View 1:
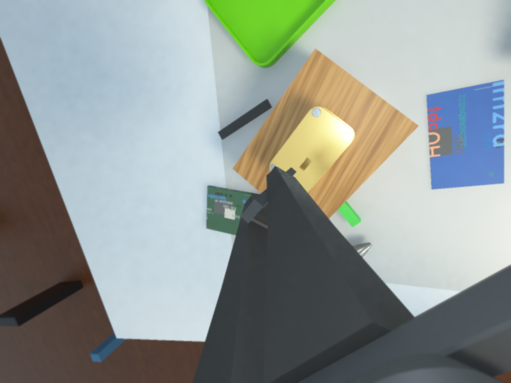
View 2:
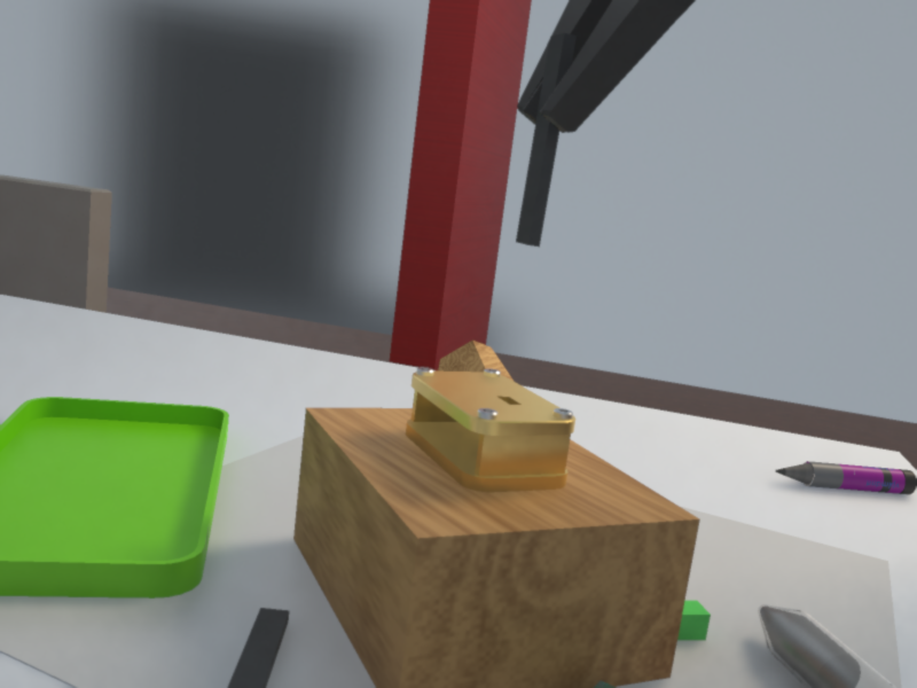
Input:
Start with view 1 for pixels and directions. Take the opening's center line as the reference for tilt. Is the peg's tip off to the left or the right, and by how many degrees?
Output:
The left, 2°
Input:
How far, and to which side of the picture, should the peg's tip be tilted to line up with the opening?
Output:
2° to the right
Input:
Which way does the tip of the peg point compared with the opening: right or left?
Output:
Left
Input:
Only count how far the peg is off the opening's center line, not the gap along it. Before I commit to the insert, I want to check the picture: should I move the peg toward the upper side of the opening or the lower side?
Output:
Move it toward the lower side in the picture.
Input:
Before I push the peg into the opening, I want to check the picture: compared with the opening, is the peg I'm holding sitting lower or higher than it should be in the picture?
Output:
higher
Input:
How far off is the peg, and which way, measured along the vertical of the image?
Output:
1.3 mm toward the top
